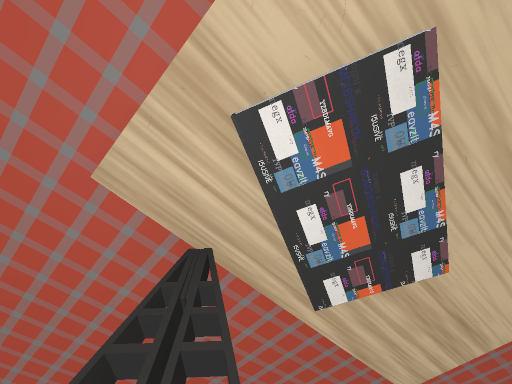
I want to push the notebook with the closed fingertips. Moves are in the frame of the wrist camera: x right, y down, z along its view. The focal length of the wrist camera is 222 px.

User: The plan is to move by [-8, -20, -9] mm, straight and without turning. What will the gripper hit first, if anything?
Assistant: Nothing
